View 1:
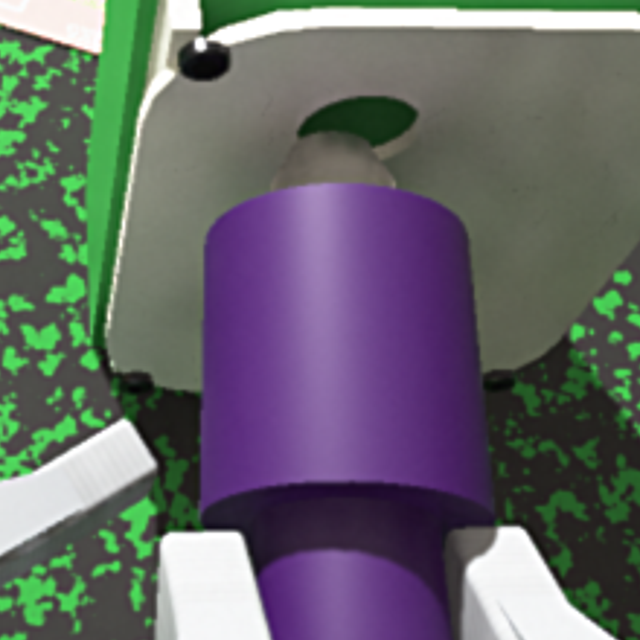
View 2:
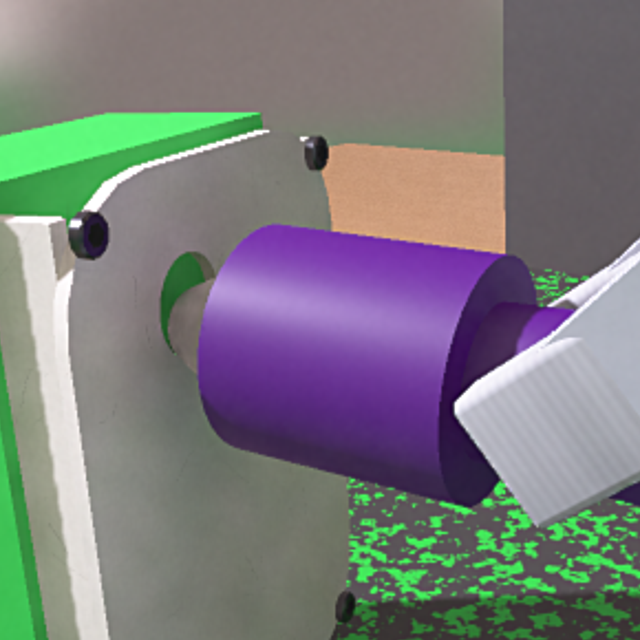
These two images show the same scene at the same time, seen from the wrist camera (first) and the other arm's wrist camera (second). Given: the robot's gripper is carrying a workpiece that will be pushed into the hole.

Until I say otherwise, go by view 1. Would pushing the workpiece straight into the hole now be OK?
No. Swing the workpiece's tail end 5.6 degrees right, pivoting on its tip. Shift the workpiece 3.5 mm right. Then push it straight in.
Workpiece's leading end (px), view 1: x=330, y=152
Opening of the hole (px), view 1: x=358, y=131
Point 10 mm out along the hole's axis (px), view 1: x=371, y=206
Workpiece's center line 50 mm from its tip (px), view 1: x=348, y=598
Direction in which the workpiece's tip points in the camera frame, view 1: [0.05, -0.86, 0.51]
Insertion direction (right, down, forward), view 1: [-0.04, -0.84, 0.55]
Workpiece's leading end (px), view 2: x=190, y=322
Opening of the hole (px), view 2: x=190, y=304
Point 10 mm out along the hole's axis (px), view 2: x=254, y=310
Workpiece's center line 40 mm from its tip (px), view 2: x=469, y=377
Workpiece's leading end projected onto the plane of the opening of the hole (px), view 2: x=178, y=321
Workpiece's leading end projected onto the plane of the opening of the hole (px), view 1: x=328, y=138
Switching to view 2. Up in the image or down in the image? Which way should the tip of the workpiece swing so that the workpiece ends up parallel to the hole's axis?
Down
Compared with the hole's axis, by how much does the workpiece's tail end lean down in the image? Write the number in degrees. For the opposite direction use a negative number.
4.6
